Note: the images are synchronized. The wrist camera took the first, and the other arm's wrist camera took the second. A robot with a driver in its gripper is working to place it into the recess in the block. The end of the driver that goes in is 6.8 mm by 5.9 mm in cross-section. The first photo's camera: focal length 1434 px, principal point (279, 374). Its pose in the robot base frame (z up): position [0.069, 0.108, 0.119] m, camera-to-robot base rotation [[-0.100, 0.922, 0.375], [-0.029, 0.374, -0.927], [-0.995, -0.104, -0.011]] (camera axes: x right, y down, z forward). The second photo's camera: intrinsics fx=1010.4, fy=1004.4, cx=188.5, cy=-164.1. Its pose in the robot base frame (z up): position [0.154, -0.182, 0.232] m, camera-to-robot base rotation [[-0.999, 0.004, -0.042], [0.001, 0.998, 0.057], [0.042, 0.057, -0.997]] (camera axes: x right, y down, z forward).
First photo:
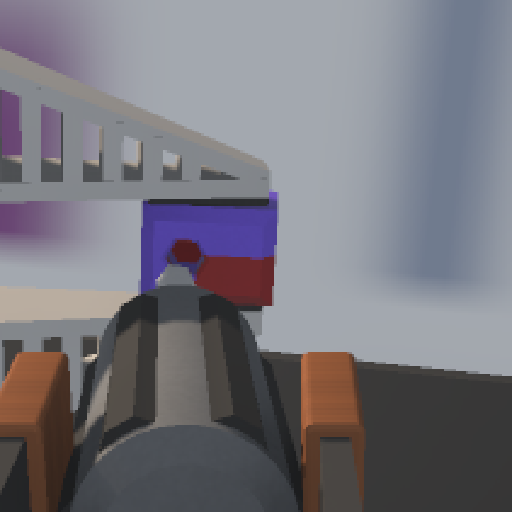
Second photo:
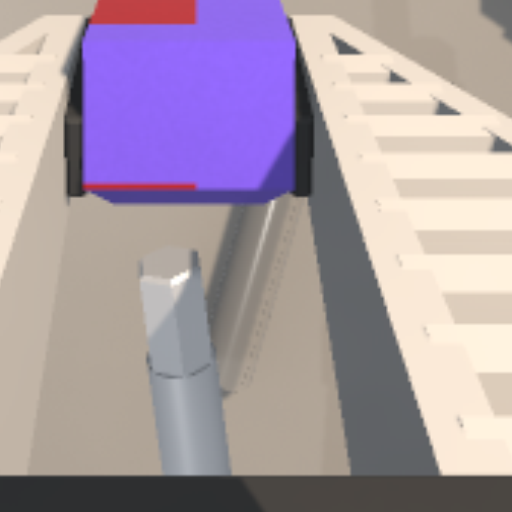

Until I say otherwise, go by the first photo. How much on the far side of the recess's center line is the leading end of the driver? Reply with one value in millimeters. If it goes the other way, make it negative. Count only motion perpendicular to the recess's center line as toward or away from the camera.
1.8

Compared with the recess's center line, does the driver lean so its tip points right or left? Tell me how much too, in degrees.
2.9° left

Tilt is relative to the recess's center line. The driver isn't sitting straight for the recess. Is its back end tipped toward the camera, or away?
Toward

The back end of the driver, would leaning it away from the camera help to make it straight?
Yes

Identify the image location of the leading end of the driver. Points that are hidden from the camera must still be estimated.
(175, 281)

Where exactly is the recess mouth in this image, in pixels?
(185, 259)

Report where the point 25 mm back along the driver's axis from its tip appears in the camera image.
(177, 313)

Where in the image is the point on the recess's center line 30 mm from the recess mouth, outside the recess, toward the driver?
(174, 314)

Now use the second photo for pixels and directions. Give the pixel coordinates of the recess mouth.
(185, 176)

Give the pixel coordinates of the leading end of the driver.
(168, 262)

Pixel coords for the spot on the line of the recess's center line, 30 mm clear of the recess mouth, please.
(185, 466)

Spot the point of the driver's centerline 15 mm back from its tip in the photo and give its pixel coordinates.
(187, 400)

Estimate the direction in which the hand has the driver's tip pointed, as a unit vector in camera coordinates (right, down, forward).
[-0.12, -0.98, -0.15]

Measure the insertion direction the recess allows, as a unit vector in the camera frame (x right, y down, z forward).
[0.00, -1.00, -0.09]

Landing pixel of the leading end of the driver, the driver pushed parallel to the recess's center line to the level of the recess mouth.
(168, 181)

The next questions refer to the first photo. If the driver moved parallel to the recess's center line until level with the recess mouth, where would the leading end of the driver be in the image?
(178, 267)

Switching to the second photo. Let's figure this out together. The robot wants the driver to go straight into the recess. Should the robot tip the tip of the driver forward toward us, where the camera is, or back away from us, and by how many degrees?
Back away from us, 4.0 degrees.

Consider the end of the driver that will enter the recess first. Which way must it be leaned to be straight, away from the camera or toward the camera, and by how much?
Away from the camera, 4.0°

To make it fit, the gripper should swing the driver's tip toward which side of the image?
Right

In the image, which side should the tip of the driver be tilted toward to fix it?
Right
